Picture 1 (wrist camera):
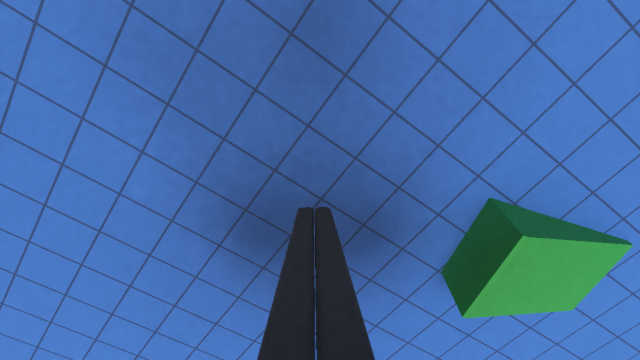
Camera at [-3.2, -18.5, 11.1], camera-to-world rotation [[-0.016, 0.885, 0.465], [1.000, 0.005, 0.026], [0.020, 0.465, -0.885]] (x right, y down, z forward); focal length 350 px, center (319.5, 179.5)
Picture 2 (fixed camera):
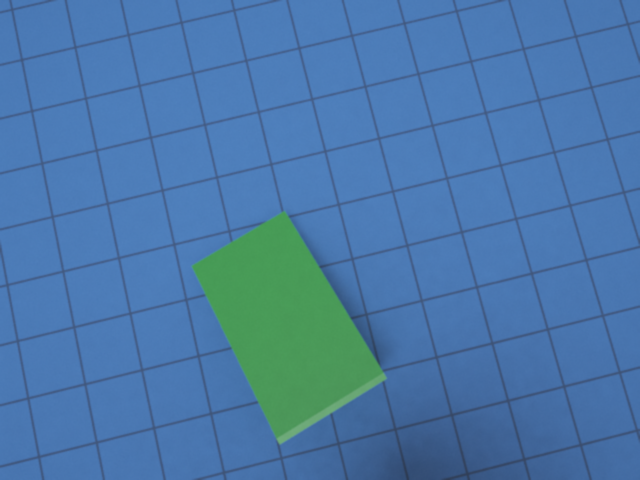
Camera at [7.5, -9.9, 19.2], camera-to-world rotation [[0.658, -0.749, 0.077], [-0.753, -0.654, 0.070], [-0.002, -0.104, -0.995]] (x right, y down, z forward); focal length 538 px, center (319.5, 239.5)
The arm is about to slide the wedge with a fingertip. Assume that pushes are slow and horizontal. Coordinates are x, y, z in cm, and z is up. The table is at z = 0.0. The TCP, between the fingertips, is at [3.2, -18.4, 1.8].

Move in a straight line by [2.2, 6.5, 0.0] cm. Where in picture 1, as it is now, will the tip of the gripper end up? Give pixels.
[496, 272]

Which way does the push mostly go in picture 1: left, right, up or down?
right

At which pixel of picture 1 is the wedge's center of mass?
[525, 265]

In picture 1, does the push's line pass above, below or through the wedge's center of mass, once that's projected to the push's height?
Through it

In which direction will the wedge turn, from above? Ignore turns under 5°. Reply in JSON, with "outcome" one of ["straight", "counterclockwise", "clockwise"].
{"outcome": "straight"}
